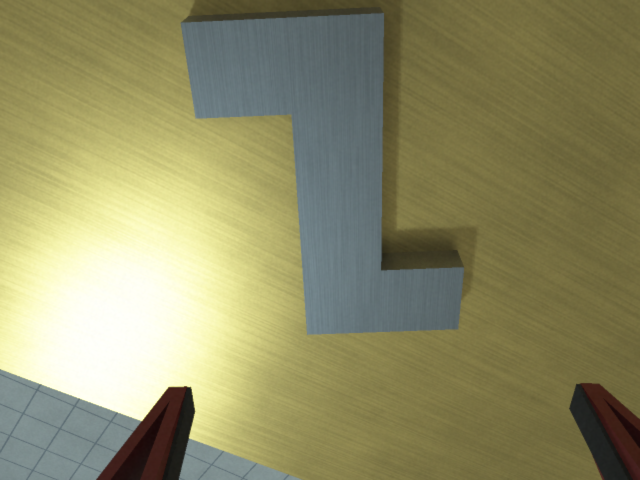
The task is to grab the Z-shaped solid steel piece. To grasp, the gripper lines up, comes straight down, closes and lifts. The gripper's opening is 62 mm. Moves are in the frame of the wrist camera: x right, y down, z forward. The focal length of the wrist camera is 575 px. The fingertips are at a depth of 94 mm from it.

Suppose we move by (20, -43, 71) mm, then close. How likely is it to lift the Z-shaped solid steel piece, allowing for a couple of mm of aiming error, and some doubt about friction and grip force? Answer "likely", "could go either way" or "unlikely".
unlikely

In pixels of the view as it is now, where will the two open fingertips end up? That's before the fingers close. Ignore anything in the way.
(317, 181) and (533, 179)

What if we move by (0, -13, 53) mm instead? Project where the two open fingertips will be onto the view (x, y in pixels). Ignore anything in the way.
(239, 291) and (481, 290)

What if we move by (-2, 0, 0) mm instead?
(178, 398) and (557, 396)
